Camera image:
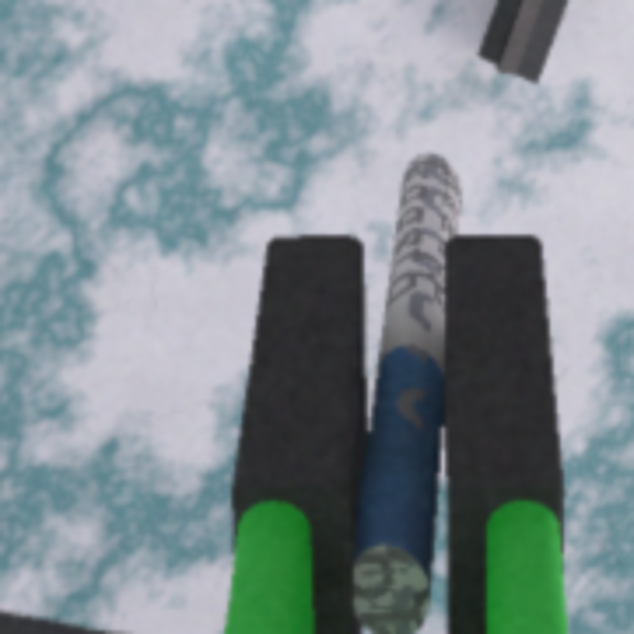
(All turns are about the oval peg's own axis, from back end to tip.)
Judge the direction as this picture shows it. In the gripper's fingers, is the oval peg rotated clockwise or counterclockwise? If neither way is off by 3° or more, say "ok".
Counterclockwise

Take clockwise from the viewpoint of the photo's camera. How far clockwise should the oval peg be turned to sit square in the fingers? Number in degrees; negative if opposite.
7

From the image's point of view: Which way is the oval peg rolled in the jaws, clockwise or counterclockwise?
Counterclockwise
